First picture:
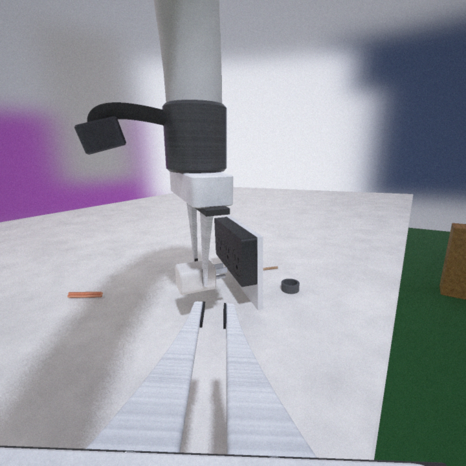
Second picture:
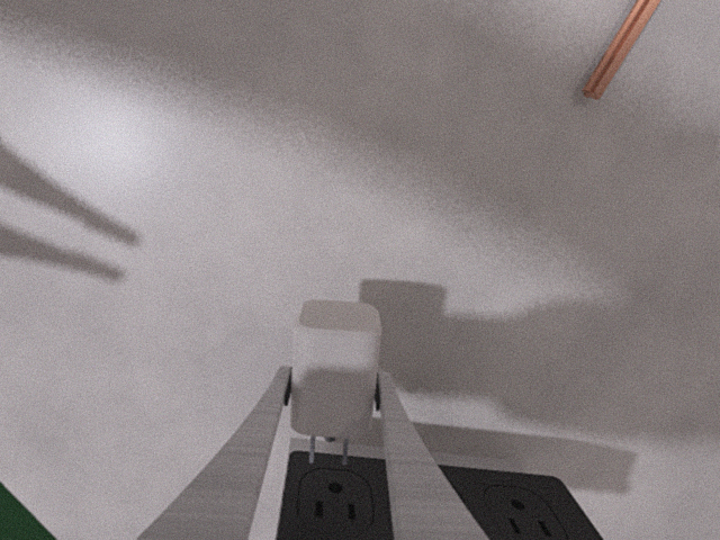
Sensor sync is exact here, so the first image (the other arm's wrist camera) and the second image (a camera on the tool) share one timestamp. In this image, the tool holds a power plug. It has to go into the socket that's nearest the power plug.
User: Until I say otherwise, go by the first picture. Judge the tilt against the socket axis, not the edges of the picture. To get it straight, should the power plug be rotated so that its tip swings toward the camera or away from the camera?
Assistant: Toward the camera

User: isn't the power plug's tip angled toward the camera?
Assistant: no

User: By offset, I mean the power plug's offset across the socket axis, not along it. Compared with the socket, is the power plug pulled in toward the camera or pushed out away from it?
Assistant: Pulled in

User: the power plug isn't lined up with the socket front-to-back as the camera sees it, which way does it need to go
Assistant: back, away from the camera

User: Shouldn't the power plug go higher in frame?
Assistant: Yes
